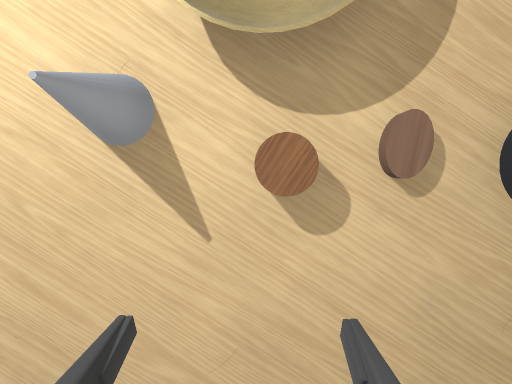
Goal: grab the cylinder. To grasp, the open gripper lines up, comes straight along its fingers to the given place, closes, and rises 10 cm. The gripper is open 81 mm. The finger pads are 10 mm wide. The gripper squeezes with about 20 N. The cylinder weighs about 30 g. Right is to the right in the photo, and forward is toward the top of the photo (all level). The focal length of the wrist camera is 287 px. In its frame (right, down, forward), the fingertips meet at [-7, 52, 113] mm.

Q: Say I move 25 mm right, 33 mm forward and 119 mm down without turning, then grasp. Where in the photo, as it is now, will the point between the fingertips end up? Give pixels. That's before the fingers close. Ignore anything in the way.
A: [282, 204]

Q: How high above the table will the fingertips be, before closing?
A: 10 mm

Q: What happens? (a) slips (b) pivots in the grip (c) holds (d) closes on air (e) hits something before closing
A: d

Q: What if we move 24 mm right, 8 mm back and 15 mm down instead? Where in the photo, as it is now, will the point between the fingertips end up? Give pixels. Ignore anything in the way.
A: [294, 325]

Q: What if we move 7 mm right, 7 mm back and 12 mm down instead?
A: [256, 326]
